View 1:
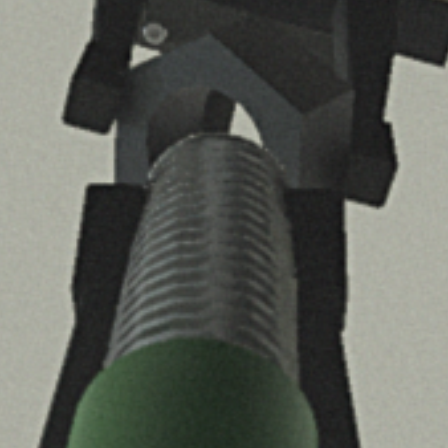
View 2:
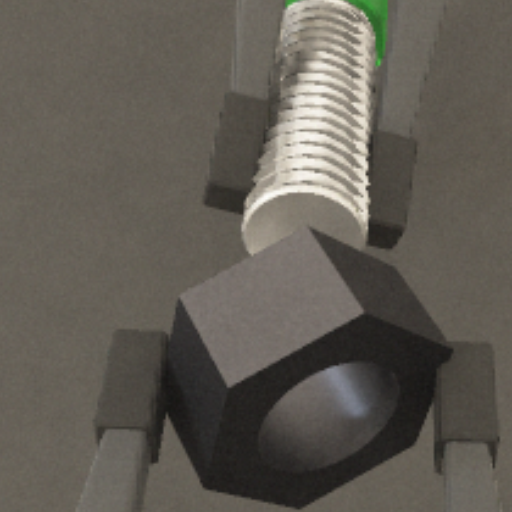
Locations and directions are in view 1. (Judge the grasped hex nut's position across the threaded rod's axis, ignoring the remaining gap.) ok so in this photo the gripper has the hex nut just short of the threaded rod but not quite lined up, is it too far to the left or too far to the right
too far to the left

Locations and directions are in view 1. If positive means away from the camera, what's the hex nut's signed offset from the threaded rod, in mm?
+4 mm

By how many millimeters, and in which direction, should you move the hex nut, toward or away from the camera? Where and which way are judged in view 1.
4 mm toward the camera

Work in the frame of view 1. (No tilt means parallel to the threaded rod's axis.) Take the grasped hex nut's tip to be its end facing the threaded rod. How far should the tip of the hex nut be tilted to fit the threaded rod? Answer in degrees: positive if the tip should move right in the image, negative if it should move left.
+28°

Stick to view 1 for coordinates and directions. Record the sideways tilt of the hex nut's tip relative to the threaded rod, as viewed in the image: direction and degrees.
Left, 28°

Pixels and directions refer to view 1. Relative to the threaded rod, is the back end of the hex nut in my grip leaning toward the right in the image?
Yes

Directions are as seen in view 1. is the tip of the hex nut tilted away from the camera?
no

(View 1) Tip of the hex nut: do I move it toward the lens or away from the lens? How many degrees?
Away from the lens, 3°
